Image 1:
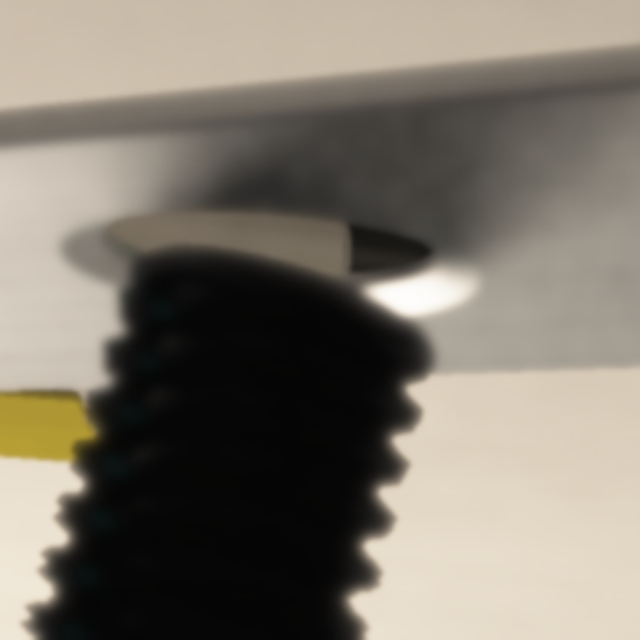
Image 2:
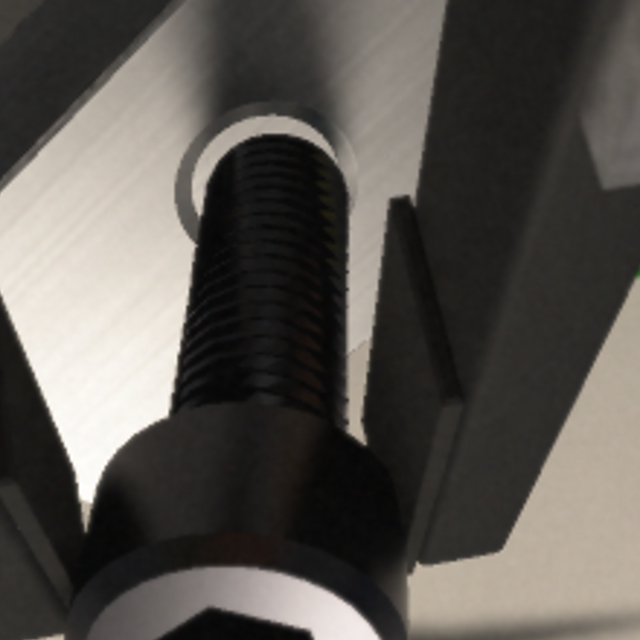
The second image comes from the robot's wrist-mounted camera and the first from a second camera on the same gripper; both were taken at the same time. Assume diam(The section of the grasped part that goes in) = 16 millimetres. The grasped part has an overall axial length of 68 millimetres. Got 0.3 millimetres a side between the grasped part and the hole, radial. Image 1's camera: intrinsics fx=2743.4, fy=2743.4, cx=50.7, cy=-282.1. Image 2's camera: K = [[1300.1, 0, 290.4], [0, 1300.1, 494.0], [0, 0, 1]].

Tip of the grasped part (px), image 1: (282, 303)
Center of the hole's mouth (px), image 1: (267, 267)
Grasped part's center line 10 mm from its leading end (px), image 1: (227, 504)
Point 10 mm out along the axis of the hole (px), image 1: (255, 475)
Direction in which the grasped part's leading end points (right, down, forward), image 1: [0.29, -0.86, 0.42]
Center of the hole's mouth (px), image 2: (267, 189)
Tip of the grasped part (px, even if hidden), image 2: (277, 196)
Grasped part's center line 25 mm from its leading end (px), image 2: (266, 327)
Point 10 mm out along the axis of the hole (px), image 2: (282, 235)
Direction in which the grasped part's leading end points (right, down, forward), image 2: [0.04, -0.67, 0.74]
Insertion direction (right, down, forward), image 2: [-0.17, -0.65, 0.74]
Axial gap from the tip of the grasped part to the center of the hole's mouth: 1.6 mm
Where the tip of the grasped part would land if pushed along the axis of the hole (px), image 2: (275, 189)
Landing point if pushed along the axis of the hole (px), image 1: (284, 269)

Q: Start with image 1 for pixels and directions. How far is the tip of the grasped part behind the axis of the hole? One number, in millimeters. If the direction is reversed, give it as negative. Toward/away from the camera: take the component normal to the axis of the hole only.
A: 0.2
